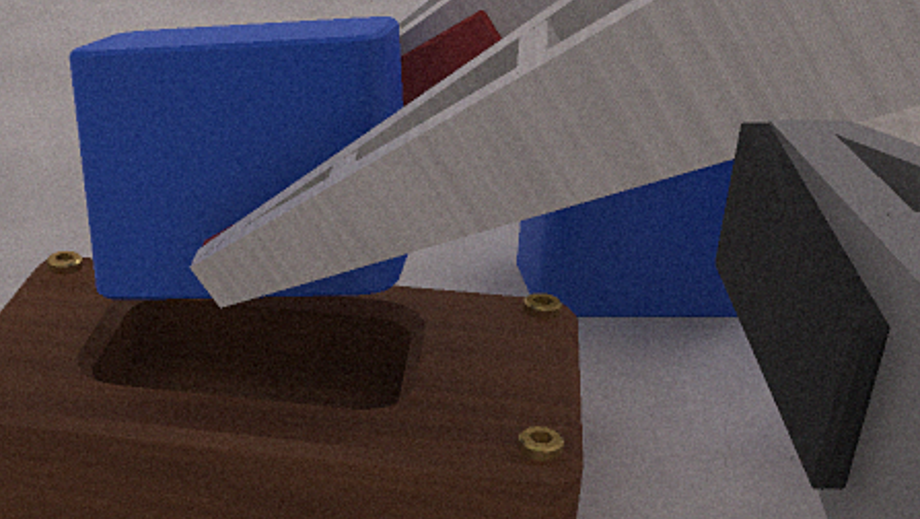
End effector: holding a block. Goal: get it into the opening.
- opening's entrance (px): (256, 339)
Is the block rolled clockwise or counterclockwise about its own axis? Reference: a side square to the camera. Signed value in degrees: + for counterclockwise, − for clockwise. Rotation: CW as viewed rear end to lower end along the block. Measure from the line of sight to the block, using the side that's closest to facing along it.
-13
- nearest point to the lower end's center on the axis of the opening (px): (256, 268)
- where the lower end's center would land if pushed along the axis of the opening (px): (257, 342)
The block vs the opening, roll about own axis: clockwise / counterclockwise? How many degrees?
0°
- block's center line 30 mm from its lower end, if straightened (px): (259, 61)
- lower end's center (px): (258, 271)
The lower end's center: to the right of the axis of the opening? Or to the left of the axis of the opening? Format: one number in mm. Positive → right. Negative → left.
0.2
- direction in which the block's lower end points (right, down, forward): [0.07, 0.96, 0.27]
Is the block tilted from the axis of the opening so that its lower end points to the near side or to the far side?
near side
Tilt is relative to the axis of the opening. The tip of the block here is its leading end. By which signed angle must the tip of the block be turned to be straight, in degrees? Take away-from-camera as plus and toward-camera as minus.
+10°
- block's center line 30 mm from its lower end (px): (239, 53)
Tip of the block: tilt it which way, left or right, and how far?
5° to the left
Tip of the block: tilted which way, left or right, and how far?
5° to the right
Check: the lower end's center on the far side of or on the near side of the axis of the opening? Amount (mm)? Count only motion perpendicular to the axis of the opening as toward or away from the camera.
near side, 0.9 mm
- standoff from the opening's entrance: 11.2 mm
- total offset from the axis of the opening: 0.9 mm
